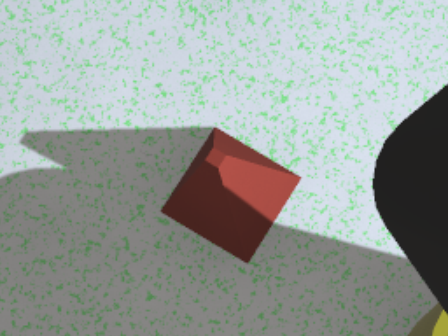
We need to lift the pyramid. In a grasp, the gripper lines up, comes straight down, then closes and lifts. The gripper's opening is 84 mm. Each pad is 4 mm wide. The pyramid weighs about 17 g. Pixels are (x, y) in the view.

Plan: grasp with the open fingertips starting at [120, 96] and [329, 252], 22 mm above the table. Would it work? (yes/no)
yes
